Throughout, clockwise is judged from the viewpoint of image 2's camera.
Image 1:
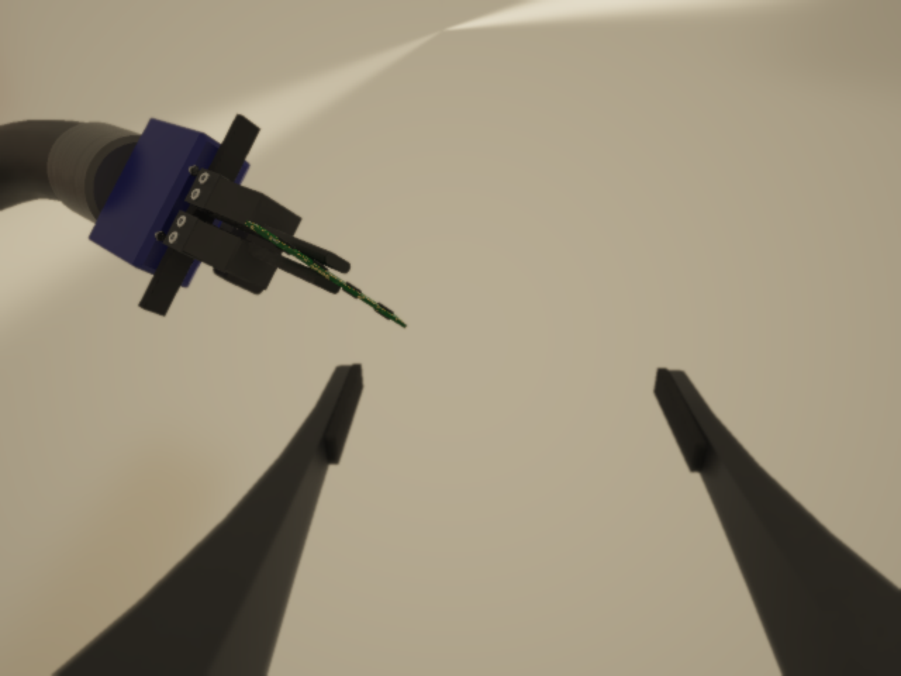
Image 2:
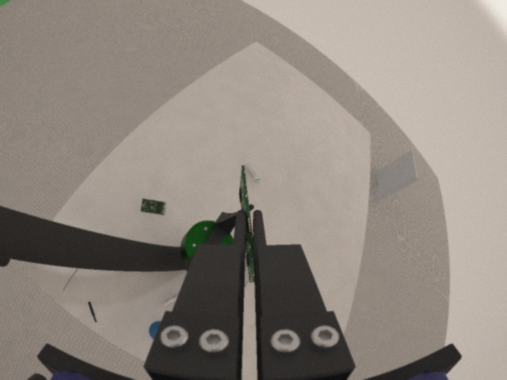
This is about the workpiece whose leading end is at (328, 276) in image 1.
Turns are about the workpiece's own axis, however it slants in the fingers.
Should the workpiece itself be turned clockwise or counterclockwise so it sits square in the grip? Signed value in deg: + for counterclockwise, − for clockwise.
-6.6
